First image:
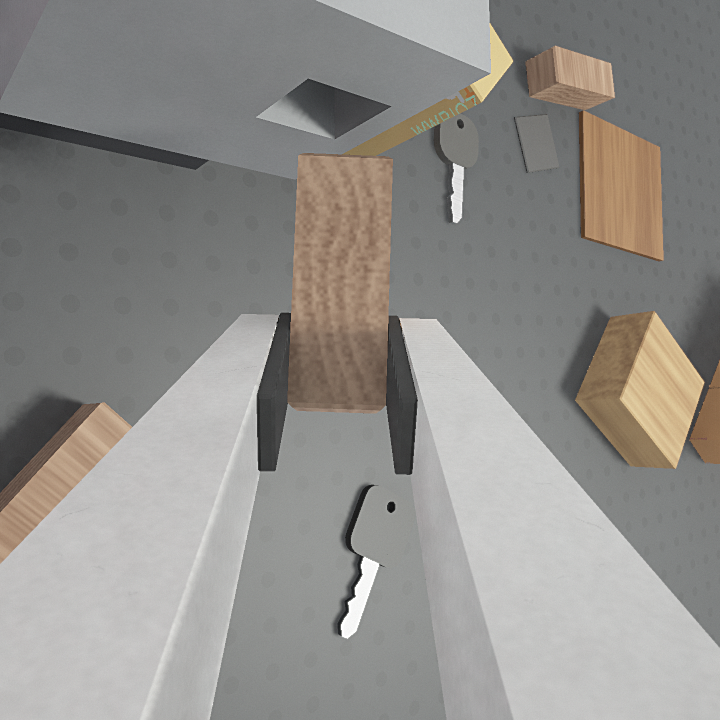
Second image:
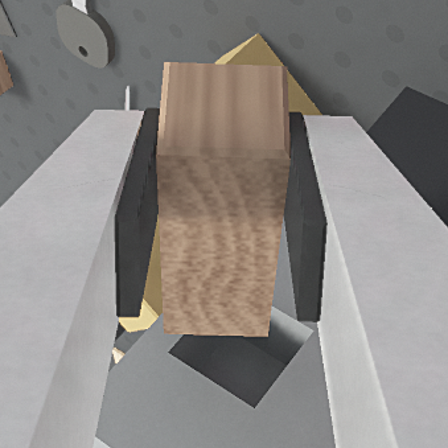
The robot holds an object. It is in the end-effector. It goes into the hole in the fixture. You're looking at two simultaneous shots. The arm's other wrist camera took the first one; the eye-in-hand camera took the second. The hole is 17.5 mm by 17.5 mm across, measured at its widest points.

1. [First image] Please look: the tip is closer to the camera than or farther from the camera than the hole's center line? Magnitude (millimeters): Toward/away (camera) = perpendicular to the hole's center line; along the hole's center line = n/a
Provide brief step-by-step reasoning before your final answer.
The first image: tip at (345, 170), hole at (322, 111)
The second image: tip at (216, 293), hole at (241, 341)
Let g be the gap along the axis, d the offset away from the first image's camera, and s the offset to the right in the first image
s ≈ 3.9 mm
In the first image it looks 10.1 mm out along the axis: 0.91 g + 0.42 d - 0.01 s = 10.1
In the second image it looks 7.6 mm out along the axis: 0.52 g + 0.85 d + 0.01 s = 7.6
Solving: g = 9.8 mm, d = 2.9 mm
=> Farther, 2.9 mm
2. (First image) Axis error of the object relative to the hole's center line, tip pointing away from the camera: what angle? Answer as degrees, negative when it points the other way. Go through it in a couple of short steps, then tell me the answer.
Tip at (345, 170)
30 mm back along its center line: (339, 333)
If it were straight, that would be at (347, 334)
The difference has a component of 0.6 px closer to the camera
At about 0.69 px/mm, that's 0.6 / 0.69 = 0.9 mm
Its back end leans asin(0.9 / 30) = 2° that way, so its tip points farther from the camera
=> 2
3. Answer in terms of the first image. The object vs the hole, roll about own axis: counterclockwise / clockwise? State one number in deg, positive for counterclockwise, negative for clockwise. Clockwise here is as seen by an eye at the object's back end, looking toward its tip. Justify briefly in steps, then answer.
Across its tip, its midline runs from (305, 169) to (385, 172)
Matched to the hole, that would run from (311, 160) to (376, 180)
So it's rolled about 35° counterclockwise
=> 35
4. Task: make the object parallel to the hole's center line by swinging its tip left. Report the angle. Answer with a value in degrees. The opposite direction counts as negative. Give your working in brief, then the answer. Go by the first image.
Tip at (345, 170)
30 mm back along its center line: (339, 333)
If it were straight, that would be at (347, 334)
The difference has a component of 8.1 px left
At about 5.61 px/mm, that's 8.1 / 5.61 = 1.4 mm
Its back end leans asin(1.4 / 30) = 3° that way, so its tip points right
=> 3
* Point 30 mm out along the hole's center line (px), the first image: (324, 276)
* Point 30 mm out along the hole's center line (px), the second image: (240, 230)
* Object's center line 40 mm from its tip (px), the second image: (224, 124)
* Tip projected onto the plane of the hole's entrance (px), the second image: (218, 326)
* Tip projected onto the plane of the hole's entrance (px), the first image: (344, 118)
